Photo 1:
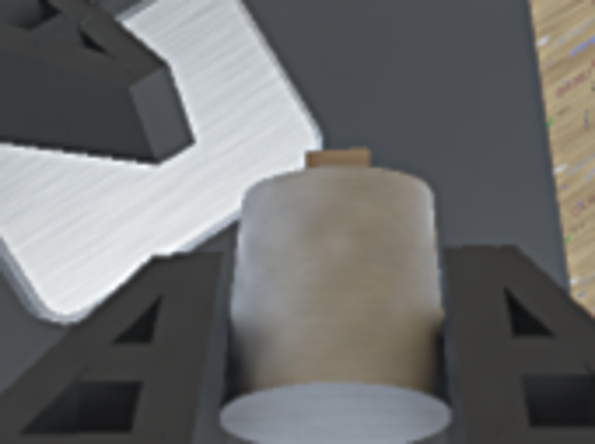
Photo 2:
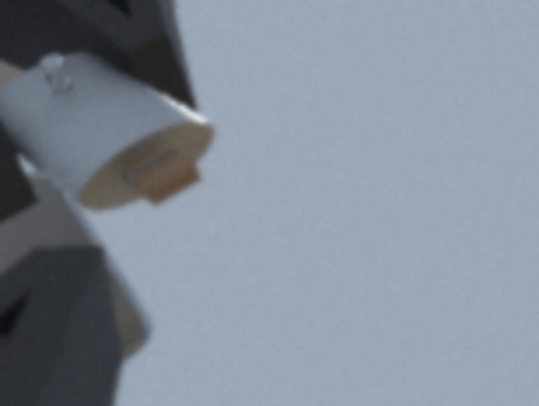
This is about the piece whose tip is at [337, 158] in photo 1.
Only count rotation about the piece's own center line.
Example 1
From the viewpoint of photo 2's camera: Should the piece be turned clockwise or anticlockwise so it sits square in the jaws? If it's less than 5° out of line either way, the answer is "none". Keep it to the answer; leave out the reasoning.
none
